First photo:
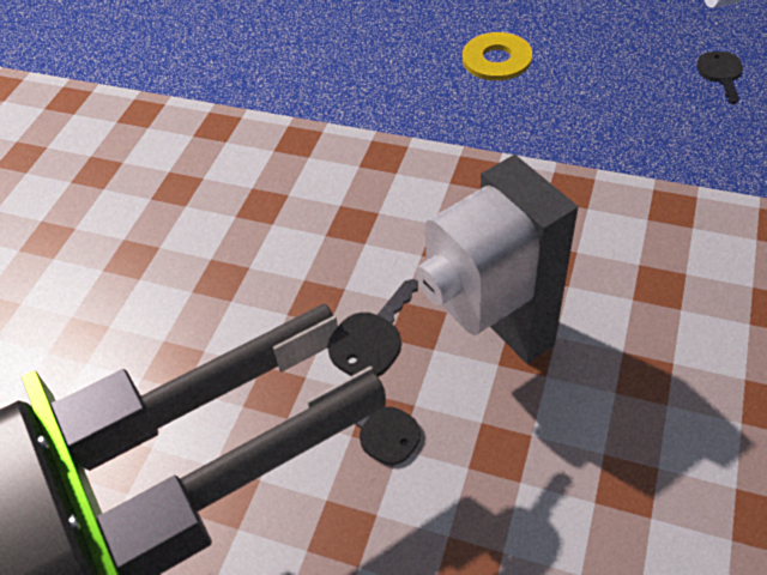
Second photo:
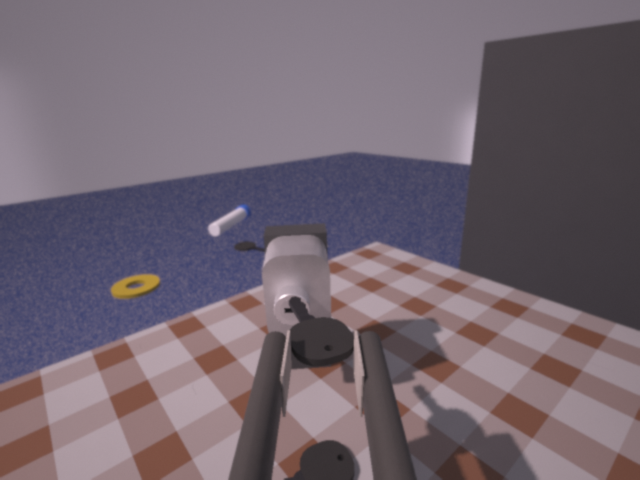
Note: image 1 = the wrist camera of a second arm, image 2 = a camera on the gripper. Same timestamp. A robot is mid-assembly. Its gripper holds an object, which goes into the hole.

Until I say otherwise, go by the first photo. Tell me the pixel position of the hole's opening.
(428, 286)
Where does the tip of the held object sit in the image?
(415, 281)
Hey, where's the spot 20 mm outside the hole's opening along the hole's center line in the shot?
(391, 309)
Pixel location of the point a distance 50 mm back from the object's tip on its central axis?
(344, 370)
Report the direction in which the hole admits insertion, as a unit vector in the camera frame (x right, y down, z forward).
[0.82, -0.49, 0.29]
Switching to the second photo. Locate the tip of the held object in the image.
(293, 298)
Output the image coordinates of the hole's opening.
(291, 310)
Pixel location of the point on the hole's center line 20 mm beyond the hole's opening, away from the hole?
(291, 331)
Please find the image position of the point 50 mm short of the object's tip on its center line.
(334, 359)
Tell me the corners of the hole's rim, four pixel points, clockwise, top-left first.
(284, 308), (299, 307), (299, 312), (284, 313)
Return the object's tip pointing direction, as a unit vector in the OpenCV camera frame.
[-0.39, -0.36, 0.85]
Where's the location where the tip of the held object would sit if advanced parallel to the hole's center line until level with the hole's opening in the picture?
(293, 291)
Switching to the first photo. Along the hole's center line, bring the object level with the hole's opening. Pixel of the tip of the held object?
(430, 272)
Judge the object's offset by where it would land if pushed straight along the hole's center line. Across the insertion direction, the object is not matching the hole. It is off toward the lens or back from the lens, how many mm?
Toward the lens, 10.7 mm.
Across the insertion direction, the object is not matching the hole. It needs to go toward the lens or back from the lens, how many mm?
Back from the lens, 10.7 mm.
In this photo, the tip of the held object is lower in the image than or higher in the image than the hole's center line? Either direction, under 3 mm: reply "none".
higher
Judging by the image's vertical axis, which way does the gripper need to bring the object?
Down
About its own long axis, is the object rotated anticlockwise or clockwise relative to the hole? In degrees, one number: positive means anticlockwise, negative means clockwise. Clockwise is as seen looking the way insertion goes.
-2
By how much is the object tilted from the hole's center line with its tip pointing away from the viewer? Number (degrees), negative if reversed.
+9
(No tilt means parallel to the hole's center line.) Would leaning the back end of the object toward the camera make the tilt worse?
Yes
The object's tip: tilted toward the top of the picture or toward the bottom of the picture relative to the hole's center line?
up
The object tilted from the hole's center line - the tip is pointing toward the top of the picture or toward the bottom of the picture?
up
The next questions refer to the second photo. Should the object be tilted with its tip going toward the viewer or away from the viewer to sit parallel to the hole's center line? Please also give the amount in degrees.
away, 1 deg
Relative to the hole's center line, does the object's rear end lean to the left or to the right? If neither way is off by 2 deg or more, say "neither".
right
